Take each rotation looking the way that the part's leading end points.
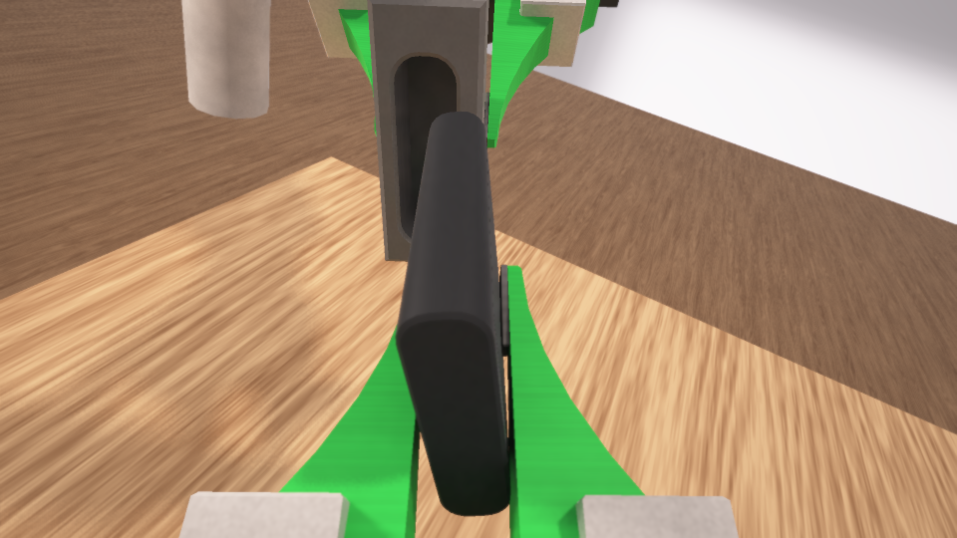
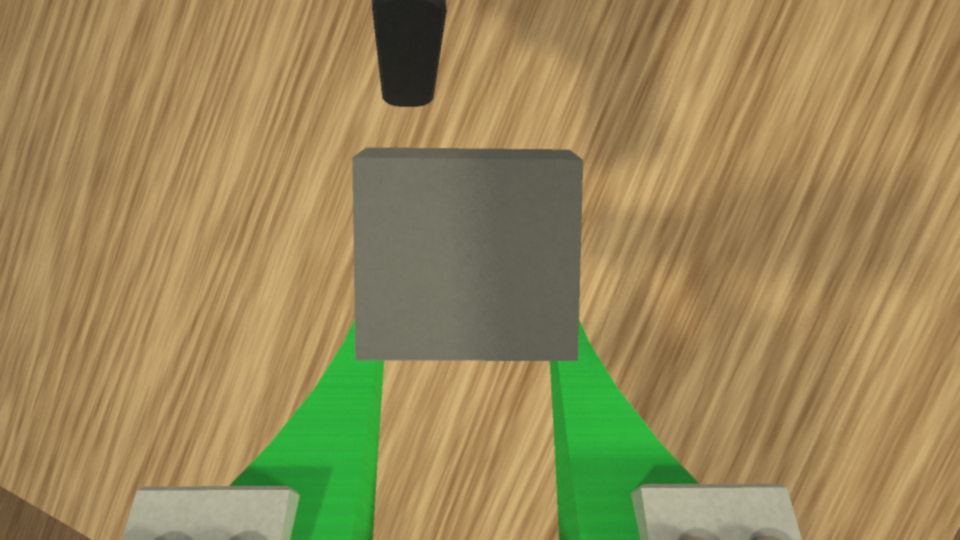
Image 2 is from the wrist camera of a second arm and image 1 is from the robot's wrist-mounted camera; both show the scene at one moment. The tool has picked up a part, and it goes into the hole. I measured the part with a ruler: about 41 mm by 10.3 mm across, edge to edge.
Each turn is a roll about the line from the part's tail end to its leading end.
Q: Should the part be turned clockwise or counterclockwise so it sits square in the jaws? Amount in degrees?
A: Clockwise, 7°
